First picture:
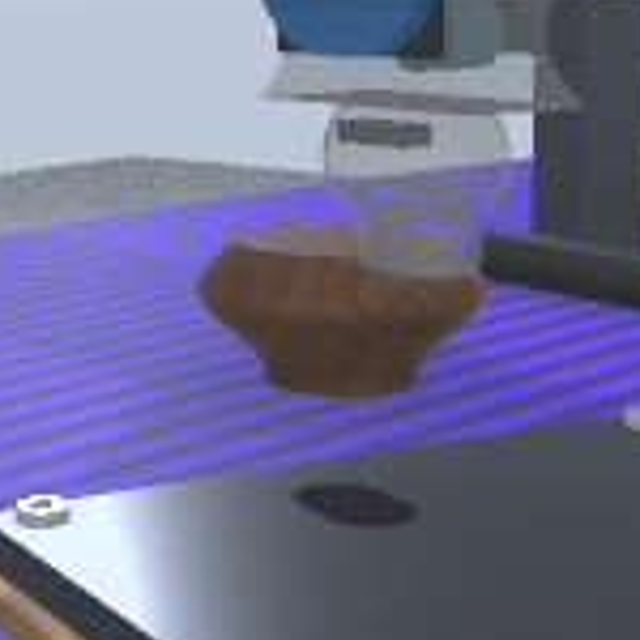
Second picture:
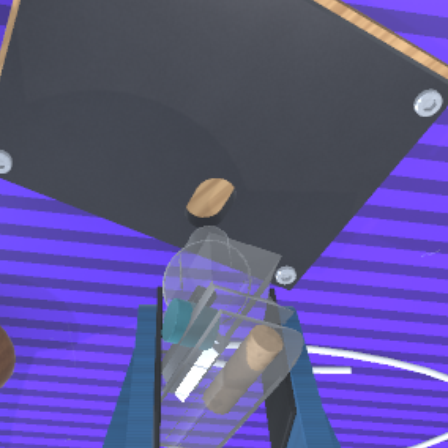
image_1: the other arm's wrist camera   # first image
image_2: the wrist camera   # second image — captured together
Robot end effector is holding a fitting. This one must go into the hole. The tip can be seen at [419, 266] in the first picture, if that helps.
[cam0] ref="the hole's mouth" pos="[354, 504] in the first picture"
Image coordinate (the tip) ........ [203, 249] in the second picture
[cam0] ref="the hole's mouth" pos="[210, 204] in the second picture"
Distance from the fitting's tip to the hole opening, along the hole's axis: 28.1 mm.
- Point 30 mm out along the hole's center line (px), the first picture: [358, 248]
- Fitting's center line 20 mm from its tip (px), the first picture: [413, 88]
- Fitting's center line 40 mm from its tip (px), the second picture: [215, 381]
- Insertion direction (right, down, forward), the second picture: [0.00, -0.72, 0.70]
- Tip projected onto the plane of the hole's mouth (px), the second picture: [199, 186]
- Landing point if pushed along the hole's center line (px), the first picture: [412, 506]
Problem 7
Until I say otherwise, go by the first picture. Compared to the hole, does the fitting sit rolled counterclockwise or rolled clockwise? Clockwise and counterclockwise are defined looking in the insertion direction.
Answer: Counterclockwise
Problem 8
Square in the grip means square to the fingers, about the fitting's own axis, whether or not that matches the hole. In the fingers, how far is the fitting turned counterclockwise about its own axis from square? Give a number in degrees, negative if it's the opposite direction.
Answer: -21
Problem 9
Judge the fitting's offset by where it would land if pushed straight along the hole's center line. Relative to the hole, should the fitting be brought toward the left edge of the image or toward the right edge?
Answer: It should be brought toward the left edge.
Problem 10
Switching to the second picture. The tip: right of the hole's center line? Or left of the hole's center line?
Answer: Left
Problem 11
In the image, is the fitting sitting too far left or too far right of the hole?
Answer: Left
